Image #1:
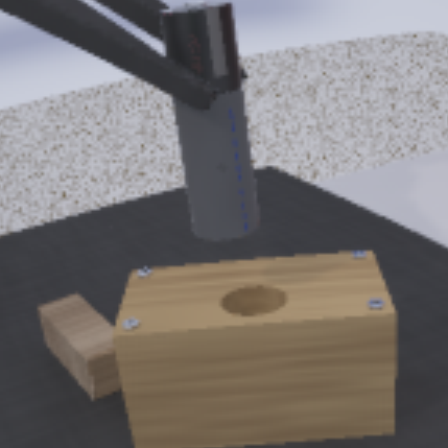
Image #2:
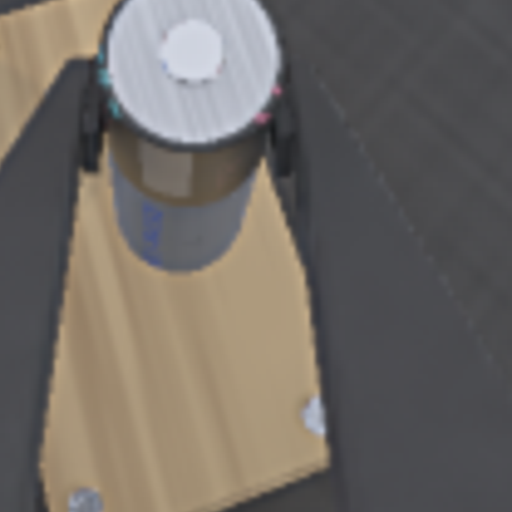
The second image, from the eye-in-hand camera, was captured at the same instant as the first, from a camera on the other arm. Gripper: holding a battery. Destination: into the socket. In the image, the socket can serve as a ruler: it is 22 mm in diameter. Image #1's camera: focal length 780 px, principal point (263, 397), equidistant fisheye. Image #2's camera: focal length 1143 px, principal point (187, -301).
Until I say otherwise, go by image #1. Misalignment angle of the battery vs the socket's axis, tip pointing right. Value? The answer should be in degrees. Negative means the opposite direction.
+2
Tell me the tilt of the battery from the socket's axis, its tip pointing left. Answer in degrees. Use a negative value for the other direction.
-2
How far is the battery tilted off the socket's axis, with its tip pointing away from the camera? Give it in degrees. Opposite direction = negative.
+1
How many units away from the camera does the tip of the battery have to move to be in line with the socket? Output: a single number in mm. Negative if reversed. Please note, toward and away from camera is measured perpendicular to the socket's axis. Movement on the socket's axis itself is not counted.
-2
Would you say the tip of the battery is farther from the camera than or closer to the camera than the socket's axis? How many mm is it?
2 mm farther
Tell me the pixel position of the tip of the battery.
(226, 228)
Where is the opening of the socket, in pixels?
(253, 300)
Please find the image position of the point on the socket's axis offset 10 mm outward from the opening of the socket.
(251, 272)
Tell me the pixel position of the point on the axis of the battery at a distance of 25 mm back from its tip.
(215, 152)
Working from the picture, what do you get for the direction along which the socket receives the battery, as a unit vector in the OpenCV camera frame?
[0.08, 0.83, 0.55]
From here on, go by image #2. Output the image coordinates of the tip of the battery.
(179, 201)
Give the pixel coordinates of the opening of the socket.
(180, 197)
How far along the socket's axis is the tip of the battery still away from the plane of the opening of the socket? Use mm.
25 mm
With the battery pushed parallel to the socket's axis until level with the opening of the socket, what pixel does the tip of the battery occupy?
(180, 238)
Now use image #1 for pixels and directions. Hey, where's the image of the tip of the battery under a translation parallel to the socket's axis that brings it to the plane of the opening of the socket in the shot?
(234, 299)
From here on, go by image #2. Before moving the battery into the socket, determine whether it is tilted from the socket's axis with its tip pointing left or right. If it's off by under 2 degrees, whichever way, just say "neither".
neither
